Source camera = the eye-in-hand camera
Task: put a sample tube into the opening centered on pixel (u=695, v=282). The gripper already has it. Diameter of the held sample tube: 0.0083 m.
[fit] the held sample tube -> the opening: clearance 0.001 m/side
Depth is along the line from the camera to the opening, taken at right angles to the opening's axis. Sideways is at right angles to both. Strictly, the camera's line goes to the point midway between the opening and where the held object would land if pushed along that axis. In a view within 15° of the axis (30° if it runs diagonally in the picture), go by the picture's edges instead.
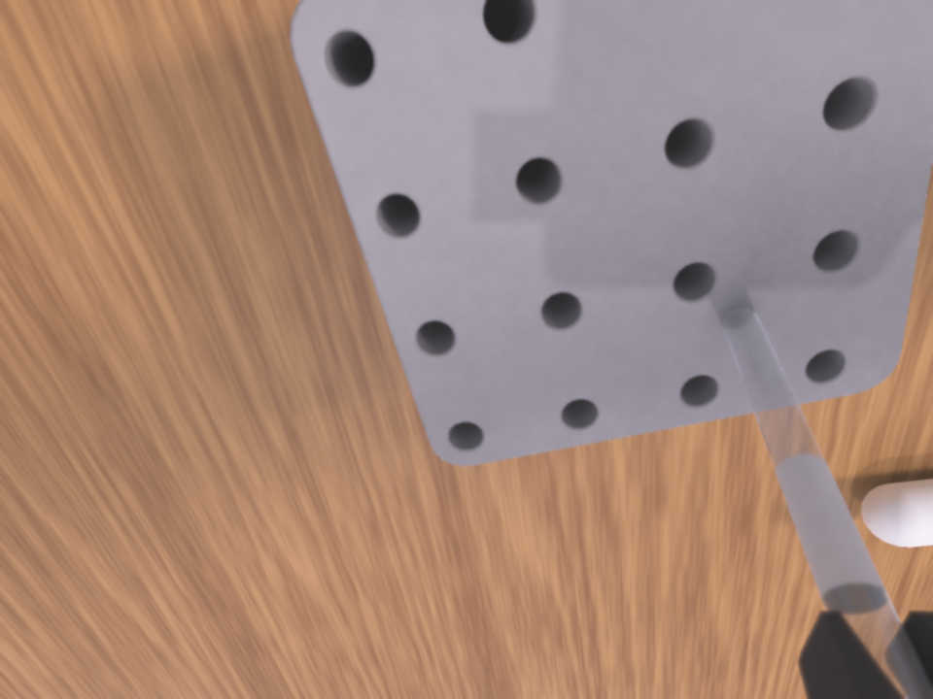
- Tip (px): [739, 321]
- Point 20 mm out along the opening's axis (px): [728, 317]
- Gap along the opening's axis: 0.0023 m
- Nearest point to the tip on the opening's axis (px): [698, 285]
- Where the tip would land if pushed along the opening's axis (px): [735, 317]
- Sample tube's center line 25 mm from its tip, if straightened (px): [790, 372]
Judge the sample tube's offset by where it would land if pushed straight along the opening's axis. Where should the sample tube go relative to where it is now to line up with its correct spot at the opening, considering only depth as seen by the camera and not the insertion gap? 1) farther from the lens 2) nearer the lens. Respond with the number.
2
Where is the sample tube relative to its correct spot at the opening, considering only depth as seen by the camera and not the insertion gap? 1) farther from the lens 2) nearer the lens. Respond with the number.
1
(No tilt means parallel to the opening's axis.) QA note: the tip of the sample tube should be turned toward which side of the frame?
Left
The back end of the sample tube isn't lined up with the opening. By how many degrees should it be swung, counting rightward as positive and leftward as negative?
+12°
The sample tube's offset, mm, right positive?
1.2 mm
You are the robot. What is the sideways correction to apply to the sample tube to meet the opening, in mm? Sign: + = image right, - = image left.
-1.2 mm
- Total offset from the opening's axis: 0.0158 m
